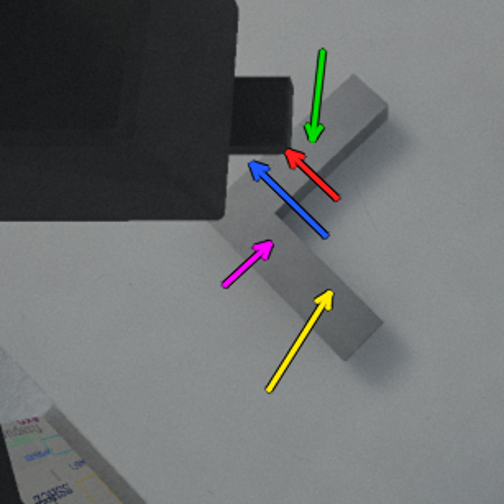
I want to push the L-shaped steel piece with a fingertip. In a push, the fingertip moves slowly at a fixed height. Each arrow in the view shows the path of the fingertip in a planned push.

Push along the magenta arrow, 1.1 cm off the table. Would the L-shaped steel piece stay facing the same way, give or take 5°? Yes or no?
Yes
